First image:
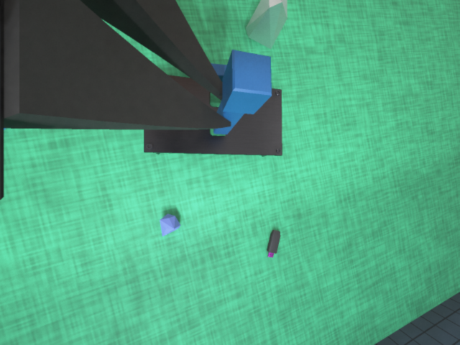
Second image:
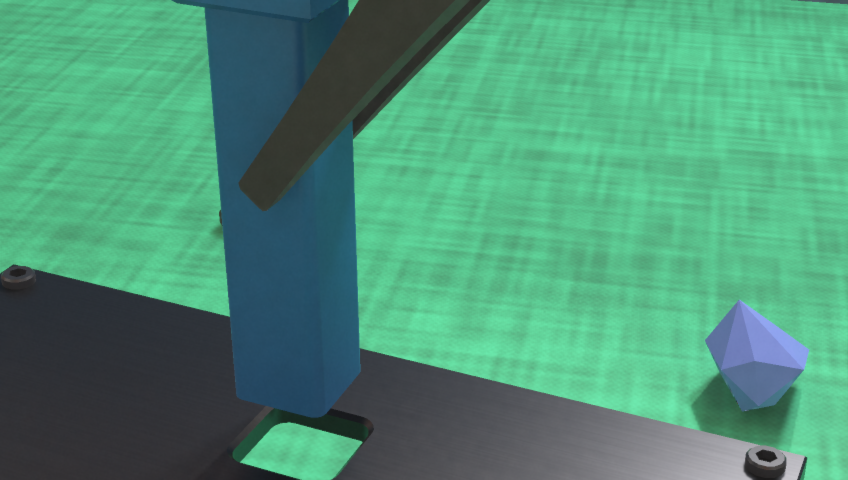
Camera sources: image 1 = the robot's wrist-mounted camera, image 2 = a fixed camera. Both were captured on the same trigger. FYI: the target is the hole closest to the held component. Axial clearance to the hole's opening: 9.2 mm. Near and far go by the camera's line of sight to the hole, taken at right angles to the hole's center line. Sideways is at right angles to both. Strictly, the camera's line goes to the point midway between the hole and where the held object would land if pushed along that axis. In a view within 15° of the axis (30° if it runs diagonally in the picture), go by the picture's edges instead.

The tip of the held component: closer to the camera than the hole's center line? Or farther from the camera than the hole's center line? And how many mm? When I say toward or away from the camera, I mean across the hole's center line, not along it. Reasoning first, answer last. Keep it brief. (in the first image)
The first image: leading end at (220, 126), hole at (218, 127)
The second image: leading end at (299, 381), hole at (301, 438)
Let g be the gap along the axis, d the offset away from the first image's camera, and s the offset to the right in the first image
s ≈ 1.7 mm
In the first image it looks 1.9 mm out along the axis: 0.31 g + 0.95 d - 0.01 s = 1.9
In the second image it looks 8.6 mm out along the axis: 0.82 g - 0.29 d + 0.49 s = 8.6
Solving: g = 9.1 mm, d = -1.0 mm
So: closer, 1.0 mm
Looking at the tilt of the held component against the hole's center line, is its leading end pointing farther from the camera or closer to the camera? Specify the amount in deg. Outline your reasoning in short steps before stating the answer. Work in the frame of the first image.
If it were straight, the held component would be seen about 18° from end-on
It's seen about 20° from end-on
Its back end leans 20 - 18 = 2° farther from the camera, so its leading end points closer to the camera
So: closer, 2°
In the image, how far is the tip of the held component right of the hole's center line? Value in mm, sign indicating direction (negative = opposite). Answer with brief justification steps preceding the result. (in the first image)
Leading end at (220, 126), hole at (218, 127)
Gap along the axis ≈ 9.2 mm
Pushed straight in, it lands at (219, 129)
Its miss has a component of 1.6 px right
Scale that way ≈ 0.95 px/mm
Offset = 1.6 / 0.95 = 1.7 mm
So: +1.7
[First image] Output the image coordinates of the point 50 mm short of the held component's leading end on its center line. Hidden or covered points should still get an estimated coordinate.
(232, 106)
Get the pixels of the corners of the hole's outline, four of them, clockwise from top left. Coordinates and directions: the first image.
(210, 119), (226, 120), (226, 135), (210, 135)
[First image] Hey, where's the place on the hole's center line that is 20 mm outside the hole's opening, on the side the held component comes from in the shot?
(221, 122)
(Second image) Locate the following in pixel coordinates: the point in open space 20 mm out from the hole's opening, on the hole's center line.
(298, 327)
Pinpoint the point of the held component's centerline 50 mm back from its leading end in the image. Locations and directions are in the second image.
(281, 79)
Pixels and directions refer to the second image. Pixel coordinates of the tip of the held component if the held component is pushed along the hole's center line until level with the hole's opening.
(300, 431)
